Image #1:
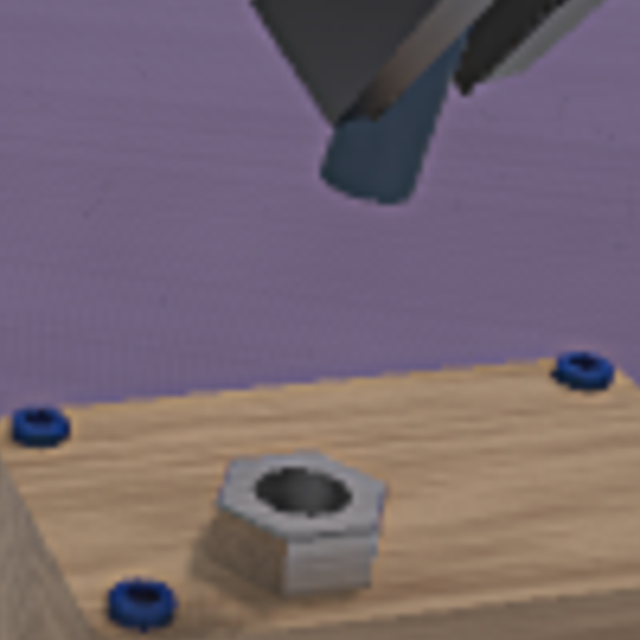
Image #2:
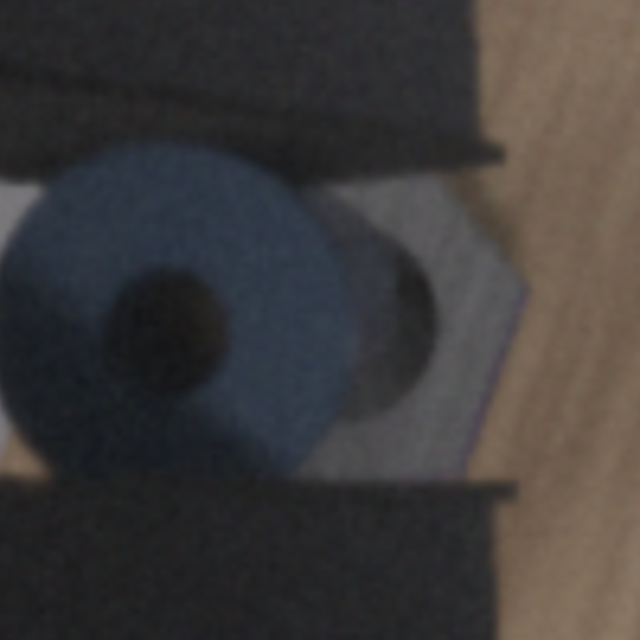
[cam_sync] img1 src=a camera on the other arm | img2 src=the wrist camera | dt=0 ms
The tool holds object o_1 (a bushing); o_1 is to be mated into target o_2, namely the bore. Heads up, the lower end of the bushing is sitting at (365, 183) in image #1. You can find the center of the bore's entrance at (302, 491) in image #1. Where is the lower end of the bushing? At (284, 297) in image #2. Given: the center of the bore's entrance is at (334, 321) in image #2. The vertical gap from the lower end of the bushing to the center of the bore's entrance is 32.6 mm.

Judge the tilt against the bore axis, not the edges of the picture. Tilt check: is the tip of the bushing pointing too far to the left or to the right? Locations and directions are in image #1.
left
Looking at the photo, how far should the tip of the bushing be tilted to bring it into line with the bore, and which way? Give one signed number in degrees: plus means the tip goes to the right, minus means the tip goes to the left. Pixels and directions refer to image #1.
9°
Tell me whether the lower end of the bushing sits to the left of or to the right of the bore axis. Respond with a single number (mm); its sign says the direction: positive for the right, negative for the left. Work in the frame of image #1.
1.6
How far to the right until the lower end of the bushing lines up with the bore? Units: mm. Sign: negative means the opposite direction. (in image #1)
-1.6
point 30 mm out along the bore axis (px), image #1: (343, 210)
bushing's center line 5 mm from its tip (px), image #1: (382, 131)
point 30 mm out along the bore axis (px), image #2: (312, 268)
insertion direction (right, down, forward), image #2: [0.02, -0.03, 1.00]
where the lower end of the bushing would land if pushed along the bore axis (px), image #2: (313, 350)
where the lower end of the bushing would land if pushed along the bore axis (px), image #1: (318, 492)
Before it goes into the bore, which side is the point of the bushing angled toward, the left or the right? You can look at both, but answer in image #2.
It's angled toward the right.
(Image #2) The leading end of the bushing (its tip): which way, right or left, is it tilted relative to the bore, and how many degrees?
Right, 6°
